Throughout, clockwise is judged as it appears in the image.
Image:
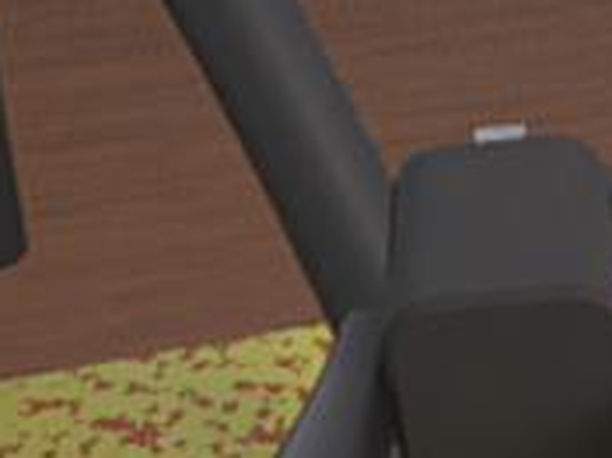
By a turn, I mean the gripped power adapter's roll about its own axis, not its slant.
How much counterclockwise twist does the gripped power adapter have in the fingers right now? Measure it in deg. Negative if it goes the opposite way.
5

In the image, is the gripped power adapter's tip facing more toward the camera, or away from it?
away

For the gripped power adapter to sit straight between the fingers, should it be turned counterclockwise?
no
